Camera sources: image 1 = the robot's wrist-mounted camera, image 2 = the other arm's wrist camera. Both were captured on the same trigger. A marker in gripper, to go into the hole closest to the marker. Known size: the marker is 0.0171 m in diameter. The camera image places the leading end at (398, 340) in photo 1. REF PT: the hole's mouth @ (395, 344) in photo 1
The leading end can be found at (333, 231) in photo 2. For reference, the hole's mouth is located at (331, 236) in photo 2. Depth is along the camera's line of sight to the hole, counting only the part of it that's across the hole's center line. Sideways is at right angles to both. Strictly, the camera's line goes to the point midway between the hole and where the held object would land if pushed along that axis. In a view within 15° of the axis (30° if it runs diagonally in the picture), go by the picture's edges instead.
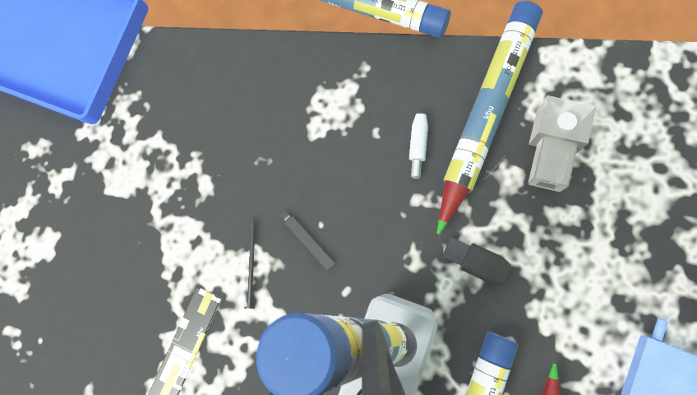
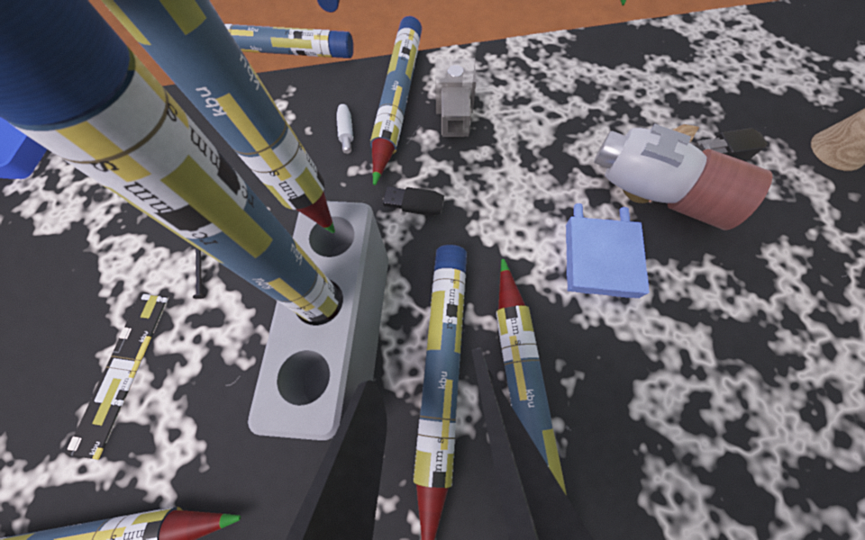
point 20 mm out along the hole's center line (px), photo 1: (393, 350)
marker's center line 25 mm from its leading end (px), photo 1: (389, 342)
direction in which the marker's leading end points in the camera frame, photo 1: [0.23, 0.25, 0.94]
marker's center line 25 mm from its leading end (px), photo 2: (307, 196)
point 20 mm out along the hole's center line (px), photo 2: (316, 212)
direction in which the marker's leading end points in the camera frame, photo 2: [0.14, 0.42, 0.90]
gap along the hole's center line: 0.3 mm
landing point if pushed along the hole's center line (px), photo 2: (333, 231)
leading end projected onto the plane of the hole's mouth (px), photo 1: (398, 340)
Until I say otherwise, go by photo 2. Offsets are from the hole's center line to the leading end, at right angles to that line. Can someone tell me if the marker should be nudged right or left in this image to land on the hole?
It should be nudged left.
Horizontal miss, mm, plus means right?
1.7 mm
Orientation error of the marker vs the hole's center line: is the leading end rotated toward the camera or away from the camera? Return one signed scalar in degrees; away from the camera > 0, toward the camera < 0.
-6.6
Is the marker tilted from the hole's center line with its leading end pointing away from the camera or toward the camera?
toward
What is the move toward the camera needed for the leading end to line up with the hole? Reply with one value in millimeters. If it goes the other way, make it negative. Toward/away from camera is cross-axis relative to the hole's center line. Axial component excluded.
1.5
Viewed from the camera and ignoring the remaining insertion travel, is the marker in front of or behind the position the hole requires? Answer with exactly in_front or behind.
behind
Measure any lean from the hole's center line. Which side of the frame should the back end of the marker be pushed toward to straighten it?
Right
